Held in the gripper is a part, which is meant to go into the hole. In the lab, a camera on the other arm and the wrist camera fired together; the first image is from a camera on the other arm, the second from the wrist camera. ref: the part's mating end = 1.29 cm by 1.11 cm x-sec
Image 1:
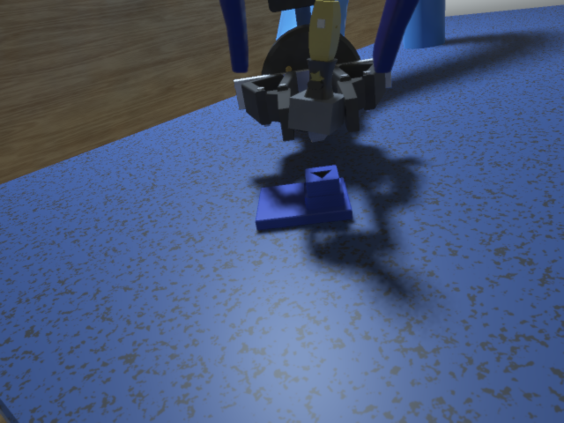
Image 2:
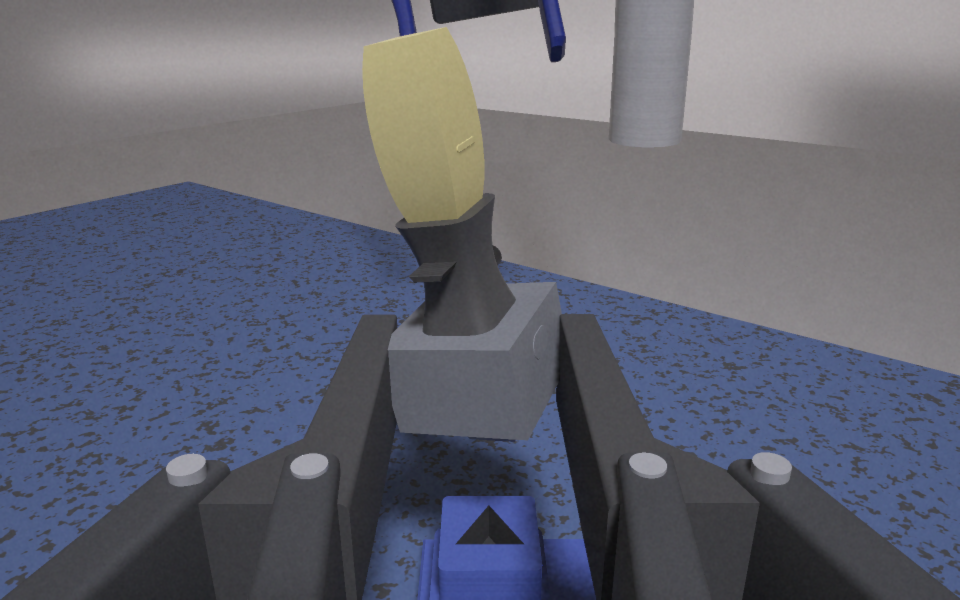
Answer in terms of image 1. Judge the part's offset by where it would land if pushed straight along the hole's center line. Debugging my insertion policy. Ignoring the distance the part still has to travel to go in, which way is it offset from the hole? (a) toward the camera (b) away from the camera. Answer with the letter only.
a

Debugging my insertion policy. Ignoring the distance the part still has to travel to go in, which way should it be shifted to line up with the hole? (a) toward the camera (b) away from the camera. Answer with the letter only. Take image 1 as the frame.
b

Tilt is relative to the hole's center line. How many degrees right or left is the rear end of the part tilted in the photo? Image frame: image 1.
11° right.

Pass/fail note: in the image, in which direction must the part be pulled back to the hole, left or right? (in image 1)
Right

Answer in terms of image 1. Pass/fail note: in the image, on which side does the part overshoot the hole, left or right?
Left

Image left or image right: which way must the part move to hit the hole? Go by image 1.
Image right
